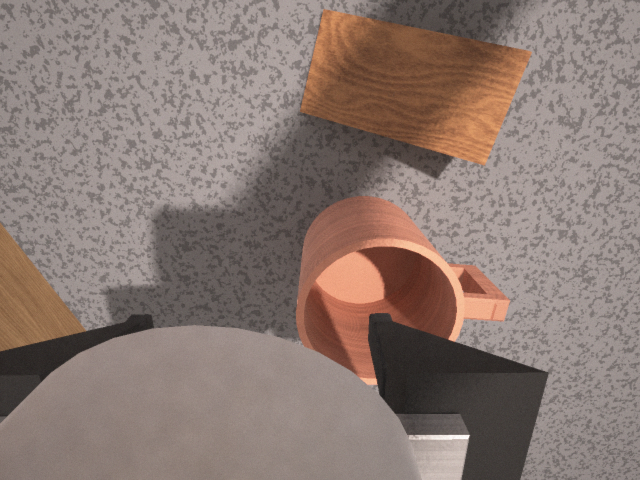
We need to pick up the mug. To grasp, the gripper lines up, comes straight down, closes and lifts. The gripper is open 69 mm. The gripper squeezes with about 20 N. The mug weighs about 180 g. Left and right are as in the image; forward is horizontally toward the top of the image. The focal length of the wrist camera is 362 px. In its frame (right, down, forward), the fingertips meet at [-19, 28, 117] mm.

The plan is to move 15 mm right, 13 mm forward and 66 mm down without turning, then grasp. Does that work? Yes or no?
No

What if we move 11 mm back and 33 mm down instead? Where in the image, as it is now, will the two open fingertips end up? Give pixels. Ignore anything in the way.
[192, 305] and [356, 304]

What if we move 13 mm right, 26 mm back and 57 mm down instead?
[237, 307] and [376, 306]

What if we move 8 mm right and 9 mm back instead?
[181, 351] and [389, 350]

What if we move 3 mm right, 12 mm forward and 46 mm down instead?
[203, 243] and [363, 242]

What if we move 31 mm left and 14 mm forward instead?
[47, 289] and [270, 289]

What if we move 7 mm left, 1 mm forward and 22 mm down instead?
[161, 291] and [343, 290]

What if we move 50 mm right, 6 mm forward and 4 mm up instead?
[310, 319] and [533, 318]
